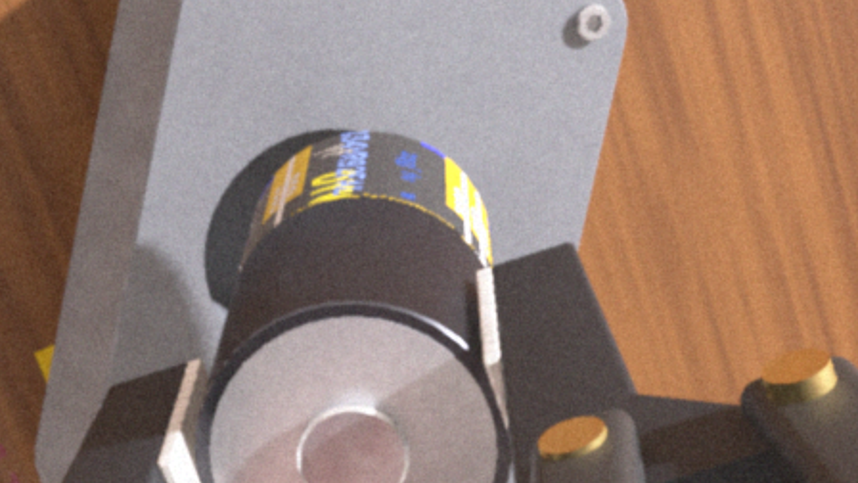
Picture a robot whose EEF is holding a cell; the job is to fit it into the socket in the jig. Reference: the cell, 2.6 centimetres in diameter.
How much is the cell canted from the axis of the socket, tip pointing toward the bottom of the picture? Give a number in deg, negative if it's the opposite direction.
-1
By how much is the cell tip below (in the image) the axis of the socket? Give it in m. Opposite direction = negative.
-0.005
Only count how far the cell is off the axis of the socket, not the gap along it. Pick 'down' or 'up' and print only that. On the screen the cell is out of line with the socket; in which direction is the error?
up
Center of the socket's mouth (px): x=323, y=248
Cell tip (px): x=370, y=245
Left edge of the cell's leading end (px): x=250, y=245
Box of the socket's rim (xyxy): [204, 128, 437, 364]
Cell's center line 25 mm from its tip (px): x=363, y=334
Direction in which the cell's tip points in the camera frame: [-0.01, -0.23, 0.97]
